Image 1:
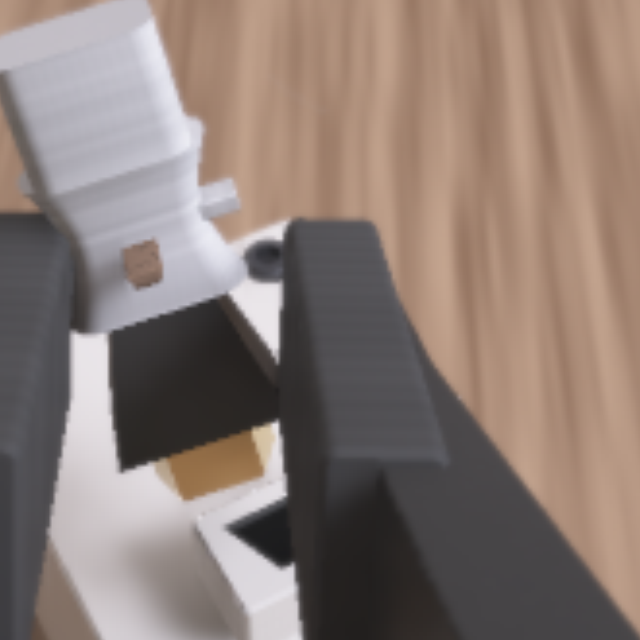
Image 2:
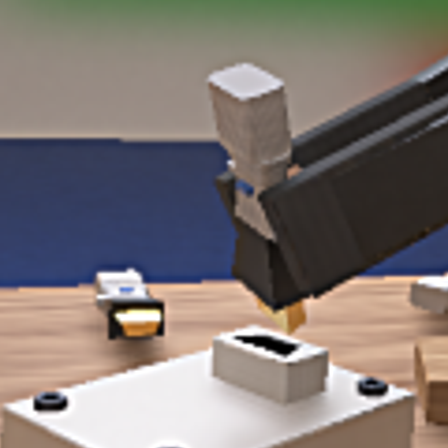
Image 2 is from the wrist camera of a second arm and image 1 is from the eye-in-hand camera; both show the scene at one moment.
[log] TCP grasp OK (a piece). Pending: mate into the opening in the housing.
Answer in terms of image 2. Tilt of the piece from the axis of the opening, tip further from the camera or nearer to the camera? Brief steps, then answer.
If it were straight, the piece would be seen about 73° from end-on
It's seen about 56° from end-on
Its top leans 73 - 56 = 17° nearer to the camera, so its tip points further from the camera
So: Further
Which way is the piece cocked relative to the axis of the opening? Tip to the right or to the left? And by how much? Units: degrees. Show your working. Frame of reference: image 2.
Tip at (284, 317)
30 mm back along its center line: (258, 158)
If it were straight, that would be at (293, 140)
The difference has a component of 33.9 px to the left
At about 6.22 px/mm, that's 33.9 / 6.22 = 5.5 mm
Its top leans asin(5.5 / 30) = 11° that way, so its tip points to the right
So: Right, 11°
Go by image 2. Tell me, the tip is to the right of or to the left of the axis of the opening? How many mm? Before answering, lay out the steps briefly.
Tip at (284, 317), opening at (270, 343)
Gap along the axis ≈ 6.9 mm
Pushed straight in, it lands at (282, 357)
Its miss has a component of 13.0 px to the right
Scale that way ≈ 5.84 px/mm
Offset = 13.0 / 5.84 = 2.2 mm
So: Right, 2.2 mm
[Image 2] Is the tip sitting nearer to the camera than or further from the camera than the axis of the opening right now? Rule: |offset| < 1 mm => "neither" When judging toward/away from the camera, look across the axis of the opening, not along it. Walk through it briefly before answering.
Image 2: tip at (284, 317), opening at (270, 343)
Image 1: tip at (221, 475), opening at (308, 520)
Let g be the gap along the axis, d the offset away from image 2's camera, and s the offset to the right in image 2
s ≈ 2.2 mm
In image 2 it looks 4.4 mm out along the axis: 0.95 g + 0.31 d = 4.4
In image 1 it looks -7.5 mm across the axis (right is positive): 0.95 d - 0.31 s = -7.5
Solving: g = 7.0 mm, d = -7.2 mm
So: Nearer
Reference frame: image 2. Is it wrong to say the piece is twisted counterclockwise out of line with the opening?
Yes
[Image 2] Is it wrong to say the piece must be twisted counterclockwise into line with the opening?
No
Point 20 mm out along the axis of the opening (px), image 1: (304, 378)
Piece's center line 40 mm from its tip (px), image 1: (81, 71)
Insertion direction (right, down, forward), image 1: [0.03, 0.76, 0.65]
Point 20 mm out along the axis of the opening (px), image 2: (275, 231)
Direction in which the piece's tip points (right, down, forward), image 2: [0.12, 0.90, 0.41]
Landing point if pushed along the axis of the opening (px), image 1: (225, 521)
